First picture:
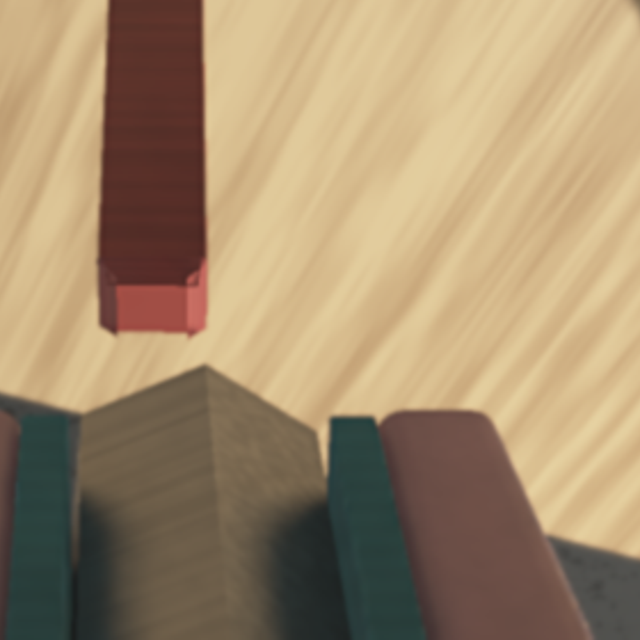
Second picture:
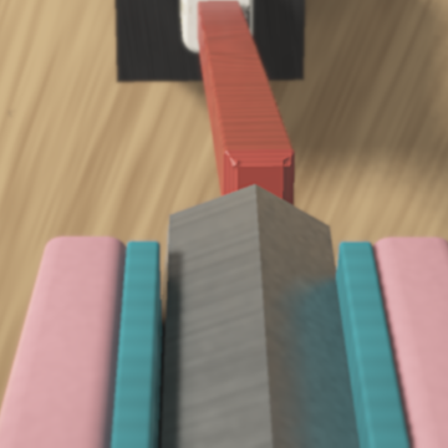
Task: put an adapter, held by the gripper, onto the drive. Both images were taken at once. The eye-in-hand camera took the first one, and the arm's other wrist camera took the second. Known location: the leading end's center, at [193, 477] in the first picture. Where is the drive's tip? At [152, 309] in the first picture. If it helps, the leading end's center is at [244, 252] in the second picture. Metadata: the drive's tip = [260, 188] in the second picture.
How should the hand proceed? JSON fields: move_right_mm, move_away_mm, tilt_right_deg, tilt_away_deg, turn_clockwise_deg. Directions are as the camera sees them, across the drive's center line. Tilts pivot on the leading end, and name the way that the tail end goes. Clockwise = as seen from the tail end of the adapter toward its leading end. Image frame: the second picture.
{"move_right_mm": 2.4, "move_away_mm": -0.3, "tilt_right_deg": 6, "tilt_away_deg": -19, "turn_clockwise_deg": 25}
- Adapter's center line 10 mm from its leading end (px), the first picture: [201, 596]
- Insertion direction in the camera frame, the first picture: [0.08, -0.62, 0.78]
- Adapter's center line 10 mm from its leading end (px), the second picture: [249, 349]
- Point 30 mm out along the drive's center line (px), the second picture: [301, 354]
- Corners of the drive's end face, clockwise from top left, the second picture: [230, 160], [290, 159], [289, 215], [230, 216]
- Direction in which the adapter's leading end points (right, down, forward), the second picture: [0.00, -0.55, 0.83]
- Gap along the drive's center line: 12.3 mm
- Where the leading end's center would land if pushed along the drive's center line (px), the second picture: [234, 196]
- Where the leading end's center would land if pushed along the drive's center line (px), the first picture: [192, 301]

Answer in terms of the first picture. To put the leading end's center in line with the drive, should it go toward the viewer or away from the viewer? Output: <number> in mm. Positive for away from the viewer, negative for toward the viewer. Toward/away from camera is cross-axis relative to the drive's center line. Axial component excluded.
0.8
